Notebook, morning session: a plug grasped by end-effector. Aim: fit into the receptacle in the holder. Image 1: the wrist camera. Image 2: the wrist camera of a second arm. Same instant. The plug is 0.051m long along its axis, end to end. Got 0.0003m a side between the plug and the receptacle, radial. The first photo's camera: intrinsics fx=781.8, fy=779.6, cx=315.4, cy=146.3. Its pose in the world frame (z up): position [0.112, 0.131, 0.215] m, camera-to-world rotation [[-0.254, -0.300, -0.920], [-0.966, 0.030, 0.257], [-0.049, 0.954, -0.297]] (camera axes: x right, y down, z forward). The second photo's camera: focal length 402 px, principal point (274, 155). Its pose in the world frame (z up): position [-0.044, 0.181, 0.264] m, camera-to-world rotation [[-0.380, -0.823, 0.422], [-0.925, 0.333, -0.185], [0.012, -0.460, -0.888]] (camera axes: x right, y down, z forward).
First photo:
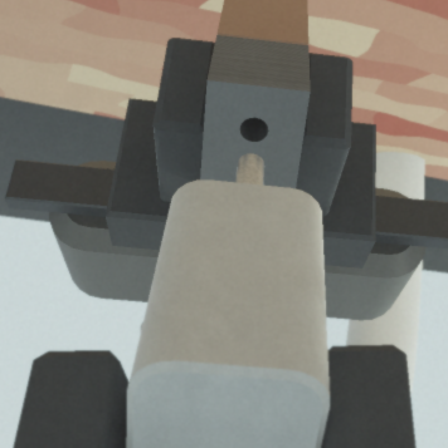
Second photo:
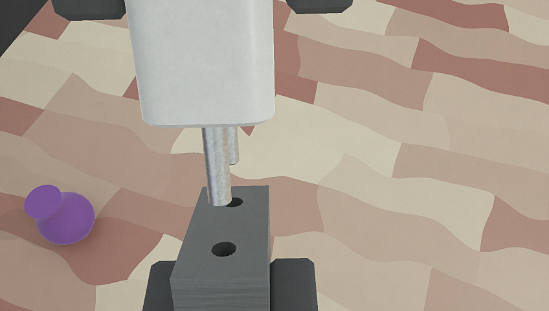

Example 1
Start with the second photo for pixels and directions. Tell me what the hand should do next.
It's lined up and straight, so slide it straight in.
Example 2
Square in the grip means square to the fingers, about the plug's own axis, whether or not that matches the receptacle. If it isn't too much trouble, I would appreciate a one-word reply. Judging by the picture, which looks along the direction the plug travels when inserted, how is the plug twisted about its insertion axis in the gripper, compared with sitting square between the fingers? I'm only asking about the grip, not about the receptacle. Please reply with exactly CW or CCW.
CW
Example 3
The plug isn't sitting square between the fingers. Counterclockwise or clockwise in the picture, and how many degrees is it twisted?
Clockwise, 8°
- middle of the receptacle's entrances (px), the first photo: (249, 175)
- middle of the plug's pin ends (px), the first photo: (246, 209)
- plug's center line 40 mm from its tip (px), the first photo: (227, 403)
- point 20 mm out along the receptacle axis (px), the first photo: (242, 246)
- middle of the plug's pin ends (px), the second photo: (225, 180)
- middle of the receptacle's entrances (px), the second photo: (228, 223)
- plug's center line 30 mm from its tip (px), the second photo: (214, 29)
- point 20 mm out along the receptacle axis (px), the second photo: (222, 136)
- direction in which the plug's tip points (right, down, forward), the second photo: [0.02, 0.93, 0.38]
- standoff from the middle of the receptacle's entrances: 1.03 cm
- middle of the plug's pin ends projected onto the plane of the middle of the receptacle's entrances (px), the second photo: (228, 223)
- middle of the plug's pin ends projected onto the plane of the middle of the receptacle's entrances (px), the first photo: (249, 175)
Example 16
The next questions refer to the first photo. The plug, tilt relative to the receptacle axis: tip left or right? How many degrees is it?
0 degrees
